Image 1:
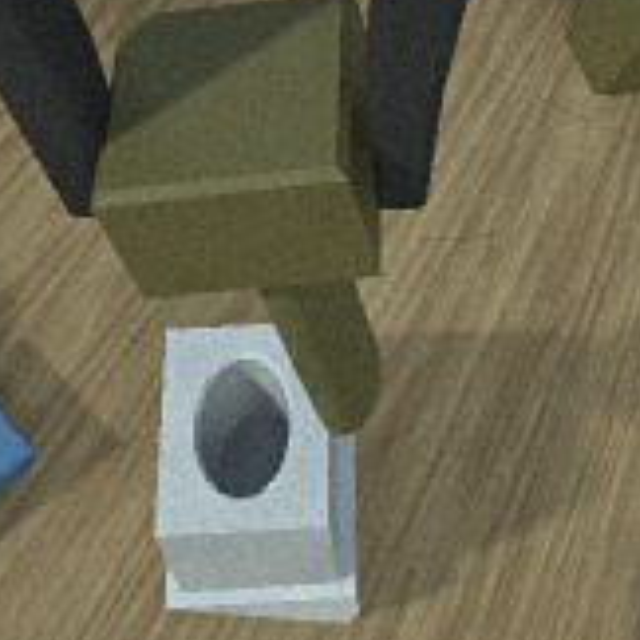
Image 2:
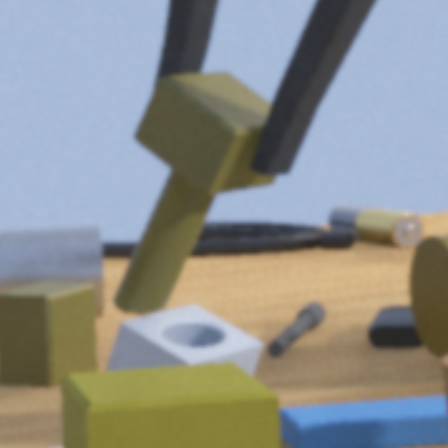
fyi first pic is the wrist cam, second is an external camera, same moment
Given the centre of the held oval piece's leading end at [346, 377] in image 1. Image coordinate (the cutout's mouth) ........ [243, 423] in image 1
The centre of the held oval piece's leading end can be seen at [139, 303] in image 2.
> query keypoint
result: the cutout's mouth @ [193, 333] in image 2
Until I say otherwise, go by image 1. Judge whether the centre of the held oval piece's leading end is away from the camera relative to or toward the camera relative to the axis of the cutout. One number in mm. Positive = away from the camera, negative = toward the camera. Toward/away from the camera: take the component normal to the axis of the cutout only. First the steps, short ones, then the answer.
Image 1: tip at [346, 377], cutout at [243, 423]
Image 2: tip at [139, 303], cutout at [193, 333]
Let g be the gap along the axis, d the offset away from image 1's camera, and s the offset to the right in image 1
s ≈ 14.0 mm
In image 1 it looks 1.9 mm out along the axis: 0.47 g + 0.88 d - 0.07 s = 1.9
In image 2 it looks 2.6 mm out along the axis: 0.93 g - 0.35 d + 0.13 s = 2.6
Solving: g = 1.7 mm, d = 2.4 mm
=> 2.4

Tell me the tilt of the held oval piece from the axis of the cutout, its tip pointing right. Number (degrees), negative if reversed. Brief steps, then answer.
Tip at [346, 377]
50 mm back along its center line: [242, 129]
If it were straight, that would be at [311, 132]
The difference has a component of 66.7 px left
At about 10.15 px/mm, that's 66.7 / 10.15 = 6.6 mm
Its back end leans asin(6.6 / 50) = 8° that way, so its tip points right
=> 8

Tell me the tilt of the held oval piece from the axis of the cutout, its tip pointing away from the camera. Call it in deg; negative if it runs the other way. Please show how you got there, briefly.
Tip at [346, 377]
50 mm back along its center line: [242, 129]
If it were straight, that would be at [311, 132]
The difference has a component of 20.1 px away from the camera
At about 7.86 px/mm, that's 20.1 / 7.86 = 2.6 mm
Its back end leans asin(2.6 / 50) = 3° that way, so its tip points toward the camera
=> -3
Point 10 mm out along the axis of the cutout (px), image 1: [233, 386]
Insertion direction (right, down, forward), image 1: [0.02, 0.56, 0.83]
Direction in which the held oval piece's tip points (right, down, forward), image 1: [0.16, 0.56, 0.81]
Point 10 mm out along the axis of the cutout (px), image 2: [205, 294]
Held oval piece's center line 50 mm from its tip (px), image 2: [220, 122]
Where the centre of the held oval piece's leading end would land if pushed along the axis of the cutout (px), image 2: [137, 310]
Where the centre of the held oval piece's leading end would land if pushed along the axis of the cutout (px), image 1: [347, 384]

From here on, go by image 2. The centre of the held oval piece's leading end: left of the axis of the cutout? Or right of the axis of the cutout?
Left

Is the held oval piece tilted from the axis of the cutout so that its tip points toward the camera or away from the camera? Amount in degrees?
Away, 5°

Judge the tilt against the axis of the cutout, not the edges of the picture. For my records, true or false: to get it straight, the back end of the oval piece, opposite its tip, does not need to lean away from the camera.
False
